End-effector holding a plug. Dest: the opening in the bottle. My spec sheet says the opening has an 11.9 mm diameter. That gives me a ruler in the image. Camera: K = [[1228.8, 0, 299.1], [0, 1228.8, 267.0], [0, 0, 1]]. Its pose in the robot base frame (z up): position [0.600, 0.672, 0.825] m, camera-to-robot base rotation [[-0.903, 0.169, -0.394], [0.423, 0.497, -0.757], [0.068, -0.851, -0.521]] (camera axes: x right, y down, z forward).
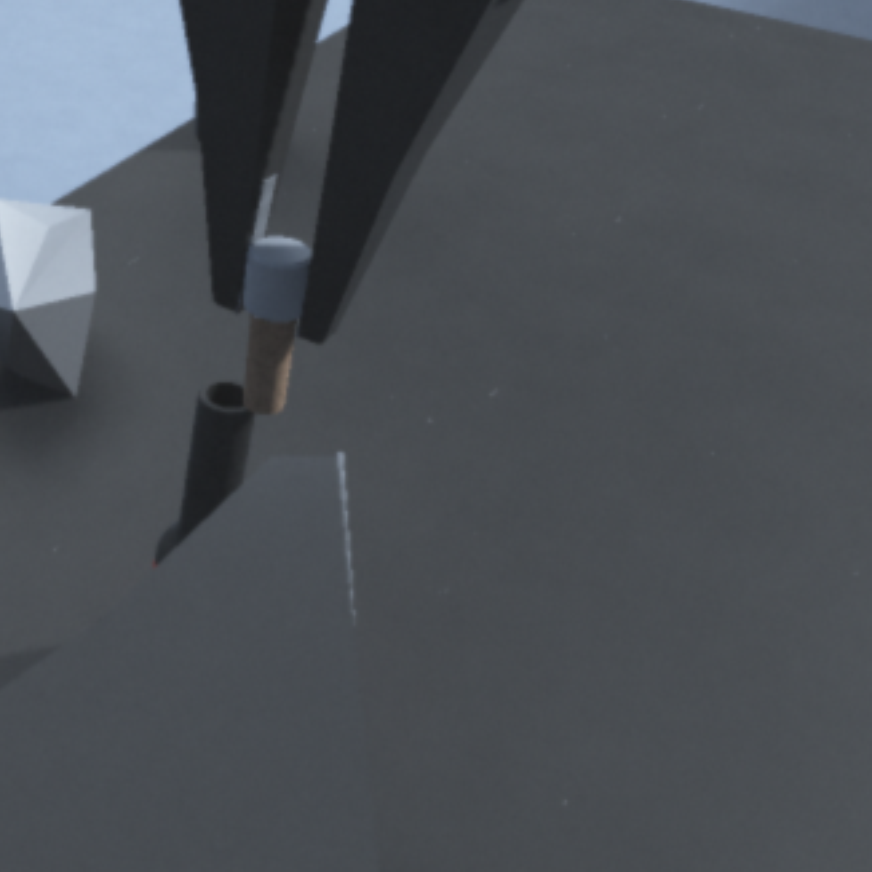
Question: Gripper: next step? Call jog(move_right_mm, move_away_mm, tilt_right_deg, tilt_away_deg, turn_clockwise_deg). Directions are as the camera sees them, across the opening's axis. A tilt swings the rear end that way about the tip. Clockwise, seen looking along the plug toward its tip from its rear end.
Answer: jog(-9.6, 4.1, 3, -1, 0)
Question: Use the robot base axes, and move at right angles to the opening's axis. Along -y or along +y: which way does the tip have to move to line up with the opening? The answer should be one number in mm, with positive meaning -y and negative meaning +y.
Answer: 8.2
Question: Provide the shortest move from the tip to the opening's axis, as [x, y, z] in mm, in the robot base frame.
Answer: [6.4, -8.2, 0.7]
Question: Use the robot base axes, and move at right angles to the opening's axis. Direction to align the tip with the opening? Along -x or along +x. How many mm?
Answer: +x, 6.4 mm
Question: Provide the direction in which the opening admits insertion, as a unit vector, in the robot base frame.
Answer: [0.10, 0.00, -0.99]
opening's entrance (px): (228, 395)
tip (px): (263, 402)
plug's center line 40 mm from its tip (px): (279, 268)
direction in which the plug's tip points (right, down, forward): [-0.11, 0.88, 0.46]
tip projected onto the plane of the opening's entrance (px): (262, 409)
